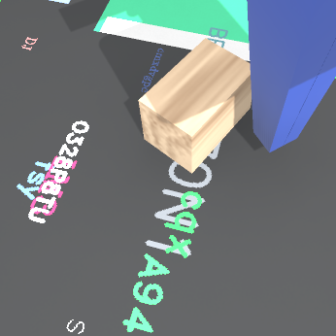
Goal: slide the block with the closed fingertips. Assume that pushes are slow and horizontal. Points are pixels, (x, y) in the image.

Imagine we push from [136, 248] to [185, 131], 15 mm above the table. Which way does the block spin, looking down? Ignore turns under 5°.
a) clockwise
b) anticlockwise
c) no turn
c
